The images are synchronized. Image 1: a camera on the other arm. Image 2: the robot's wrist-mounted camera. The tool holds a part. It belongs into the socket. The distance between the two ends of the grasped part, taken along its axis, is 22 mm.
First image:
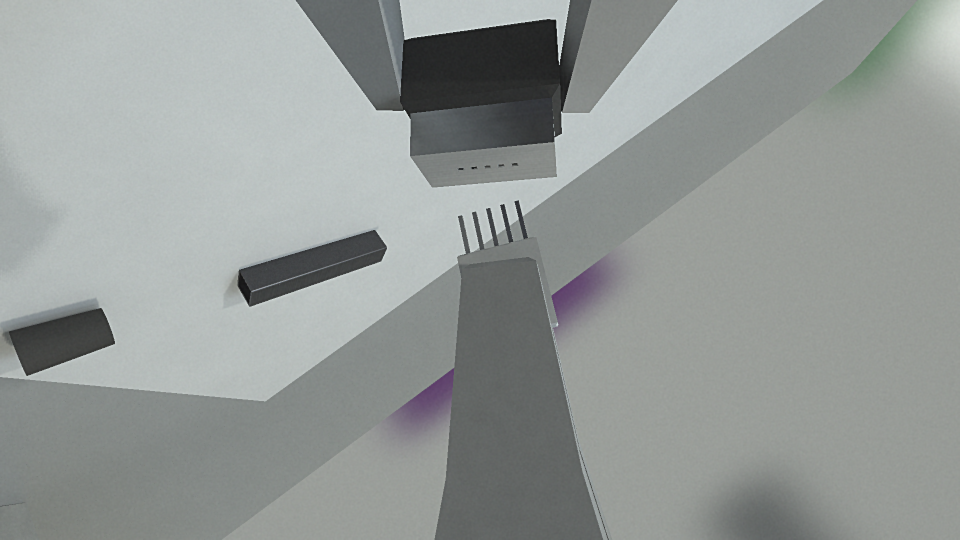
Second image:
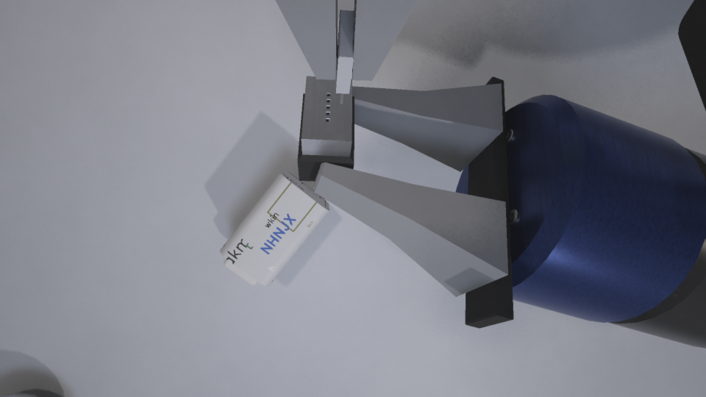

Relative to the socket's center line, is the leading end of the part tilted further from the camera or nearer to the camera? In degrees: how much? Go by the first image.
2 degrees further
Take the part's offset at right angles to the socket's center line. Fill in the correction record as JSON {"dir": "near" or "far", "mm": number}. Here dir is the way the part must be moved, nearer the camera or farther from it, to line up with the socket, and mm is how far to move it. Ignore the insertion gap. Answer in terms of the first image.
{"dir": "far", "mm": 3.8}
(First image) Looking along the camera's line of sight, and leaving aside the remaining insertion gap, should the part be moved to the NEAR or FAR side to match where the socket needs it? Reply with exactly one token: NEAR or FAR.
FAR
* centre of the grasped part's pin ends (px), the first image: [488, 208]
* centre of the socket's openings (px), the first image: [487, 167]
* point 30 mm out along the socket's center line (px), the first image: [491, 328]
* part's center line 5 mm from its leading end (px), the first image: [494, 235]
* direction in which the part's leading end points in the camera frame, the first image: [-0.20, -0.94, 0.26]
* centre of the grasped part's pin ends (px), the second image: [341, 87]
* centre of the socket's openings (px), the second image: [328, 107]
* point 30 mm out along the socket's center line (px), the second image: [330, 24]
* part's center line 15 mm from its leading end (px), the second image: [344, 53]
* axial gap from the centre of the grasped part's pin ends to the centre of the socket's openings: 9.6 mm
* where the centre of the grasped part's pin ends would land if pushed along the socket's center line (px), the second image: [340, 109]
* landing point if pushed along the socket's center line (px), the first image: [487, 158]
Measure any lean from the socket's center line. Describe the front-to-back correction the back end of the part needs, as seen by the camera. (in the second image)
Leaning away from the camera
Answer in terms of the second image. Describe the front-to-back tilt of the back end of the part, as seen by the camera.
Leaning toward the camera
